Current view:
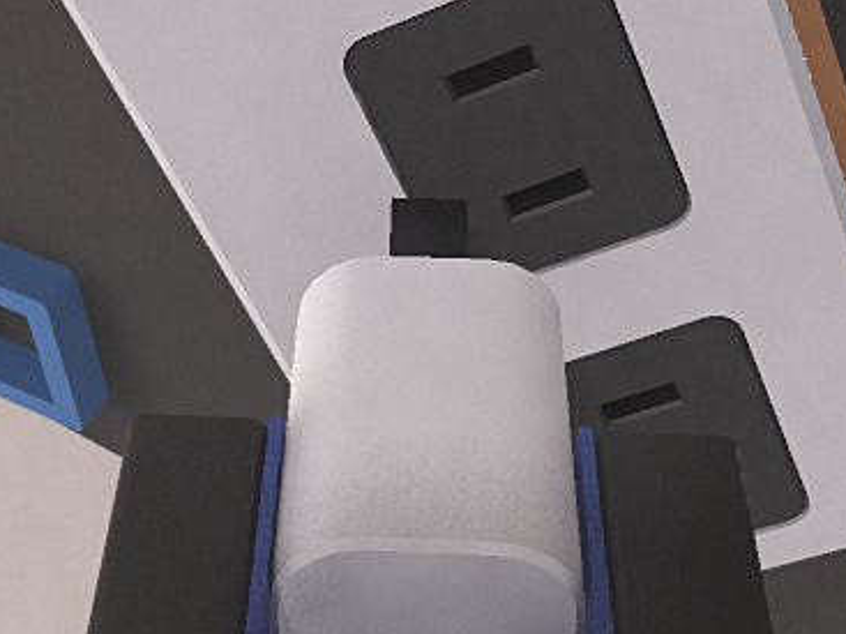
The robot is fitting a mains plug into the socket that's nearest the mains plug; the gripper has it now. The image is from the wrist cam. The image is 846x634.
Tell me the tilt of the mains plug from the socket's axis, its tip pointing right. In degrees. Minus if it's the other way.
0.0
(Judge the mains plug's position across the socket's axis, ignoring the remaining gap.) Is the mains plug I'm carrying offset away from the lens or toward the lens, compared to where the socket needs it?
It's offset away from the lens.
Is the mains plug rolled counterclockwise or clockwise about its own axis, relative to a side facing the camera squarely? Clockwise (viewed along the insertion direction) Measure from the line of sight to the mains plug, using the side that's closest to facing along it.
clockwise
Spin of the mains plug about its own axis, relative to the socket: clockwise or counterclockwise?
clockwise
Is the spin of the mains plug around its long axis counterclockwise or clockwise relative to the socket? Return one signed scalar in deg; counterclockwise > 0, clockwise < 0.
-25.4
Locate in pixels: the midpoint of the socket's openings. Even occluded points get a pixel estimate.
(520, 136)
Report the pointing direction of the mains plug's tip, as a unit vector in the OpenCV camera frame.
[0.09, -0.65, 0.75]
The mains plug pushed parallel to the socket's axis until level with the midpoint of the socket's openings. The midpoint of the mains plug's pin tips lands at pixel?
(425, 235)
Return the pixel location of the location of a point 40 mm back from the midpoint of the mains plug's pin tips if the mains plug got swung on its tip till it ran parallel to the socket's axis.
(422, 595)
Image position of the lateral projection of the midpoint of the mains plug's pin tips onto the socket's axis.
(522, 166)
